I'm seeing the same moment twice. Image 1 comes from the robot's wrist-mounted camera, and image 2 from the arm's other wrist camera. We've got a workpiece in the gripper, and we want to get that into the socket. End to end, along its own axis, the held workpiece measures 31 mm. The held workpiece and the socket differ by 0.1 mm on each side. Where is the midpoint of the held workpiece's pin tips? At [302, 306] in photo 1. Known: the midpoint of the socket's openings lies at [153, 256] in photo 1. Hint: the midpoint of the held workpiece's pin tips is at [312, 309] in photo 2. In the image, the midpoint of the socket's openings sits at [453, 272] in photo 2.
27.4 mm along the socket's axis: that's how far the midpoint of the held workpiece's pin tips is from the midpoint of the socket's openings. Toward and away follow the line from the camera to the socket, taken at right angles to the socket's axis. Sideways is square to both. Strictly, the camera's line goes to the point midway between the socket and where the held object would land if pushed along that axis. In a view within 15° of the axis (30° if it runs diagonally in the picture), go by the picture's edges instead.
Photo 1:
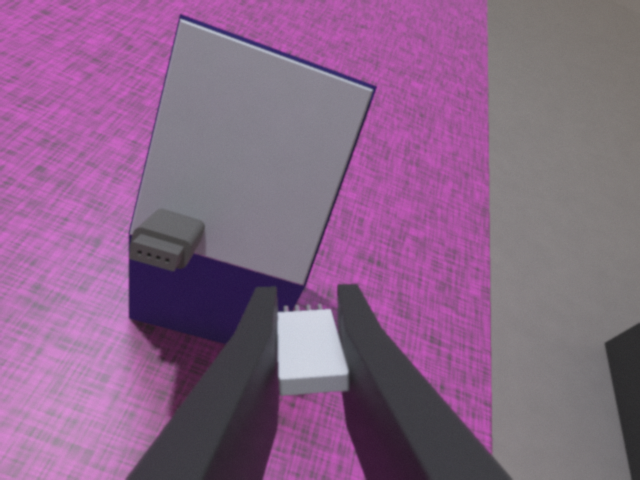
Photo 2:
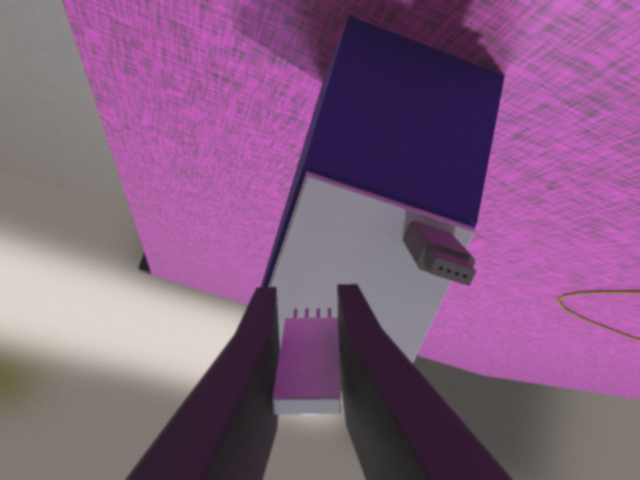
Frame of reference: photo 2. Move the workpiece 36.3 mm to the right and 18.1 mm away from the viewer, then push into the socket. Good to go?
No. Swing the workpiece's tail end 3° to the right, pivoting on its leading end. Roll it 20° clockwise, as seen from its tail end. Then make that move, and slide it straight in.
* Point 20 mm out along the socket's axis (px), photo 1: [129, 285]
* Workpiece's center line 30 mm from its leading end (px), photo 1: [313, 380]
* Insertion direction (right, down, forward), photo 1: [-0.05, -0.30, 0.95]
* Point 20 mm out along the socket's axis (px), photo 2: [477, 304]
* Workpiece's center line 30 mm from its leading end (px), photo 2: [307, 401]
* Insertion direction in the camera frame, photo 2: [-0.03, -0.33, 0.94]
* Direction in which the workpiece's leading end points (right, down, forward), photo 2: [0.01, -0.37, 0.93]
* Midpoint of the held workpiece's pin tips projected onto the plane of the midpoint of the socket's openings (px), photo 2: [311, 264]
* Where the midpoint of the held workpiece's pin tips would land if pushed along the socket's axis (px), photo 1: [301, 263]

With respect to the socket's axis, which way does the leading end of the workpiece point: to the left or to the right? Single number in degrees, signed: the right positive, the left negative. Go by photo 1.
-1
